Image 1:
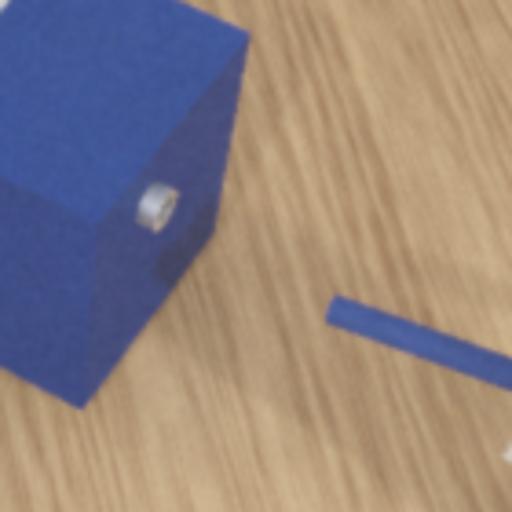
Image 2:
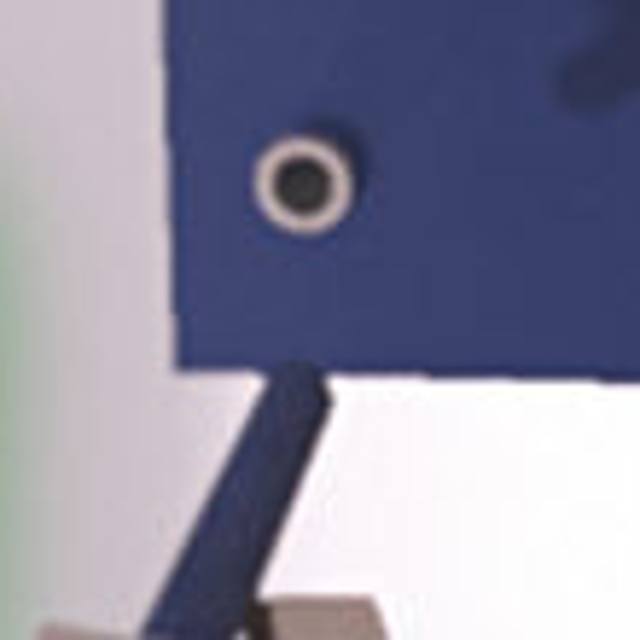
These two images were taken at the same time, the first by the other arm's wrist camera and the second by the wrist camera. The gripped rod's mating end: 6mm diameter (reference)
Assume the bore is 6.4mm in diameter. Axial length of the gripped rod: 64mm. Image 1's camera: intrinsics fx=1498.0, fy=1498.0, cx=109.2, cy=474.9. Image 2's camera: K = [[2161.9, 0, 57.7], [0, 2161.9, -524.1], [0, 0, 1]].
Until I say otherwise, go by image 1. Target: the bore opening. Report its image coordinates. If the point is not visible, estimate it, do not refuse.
(165, 210)

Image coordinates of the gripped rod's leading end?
(331, 309)

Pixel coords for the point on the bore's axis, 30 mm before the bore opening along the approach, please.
(299, 277)

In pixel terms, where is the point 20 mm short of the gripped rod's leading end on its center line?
(429, 344)

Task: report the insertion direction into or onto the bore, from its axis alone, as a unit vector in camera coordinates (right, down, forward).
[-0.86, -0.47, 0.22]

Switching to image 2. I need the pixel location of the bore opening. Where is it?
(302, 185)

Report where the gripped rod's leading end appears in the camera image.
(299, 396)

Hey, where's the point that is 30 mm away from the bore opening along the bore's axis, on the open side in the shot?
(288, 318)

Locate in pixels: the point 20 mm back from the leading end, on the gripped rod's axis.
(242, 521)

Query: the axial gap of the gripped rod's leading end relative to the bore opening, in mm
38.5

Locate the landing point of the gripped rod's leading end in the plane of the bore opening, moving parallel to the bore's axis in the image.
(315, 211)

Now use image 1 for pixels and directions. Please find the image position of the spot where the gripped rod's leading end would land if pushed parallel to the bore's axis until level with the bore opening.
(158, 222)

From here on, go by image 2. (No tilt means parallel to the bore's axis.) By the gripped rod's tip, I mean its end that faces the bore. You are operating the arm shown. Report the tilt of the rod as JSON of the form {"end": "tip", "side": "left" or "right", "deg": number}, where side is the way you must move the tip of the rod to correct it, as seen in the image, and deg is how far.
{"end": "tip", "side": "left", "deg": 9}

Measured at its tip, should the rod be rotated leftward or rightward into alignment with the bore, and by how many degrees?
Leftward, 9°

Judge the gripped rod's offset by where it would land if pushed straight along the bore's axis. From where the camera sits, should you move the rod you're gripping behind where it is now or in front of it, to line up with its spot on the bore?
In front

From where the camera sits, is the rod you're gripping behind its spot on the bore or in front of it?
Behind
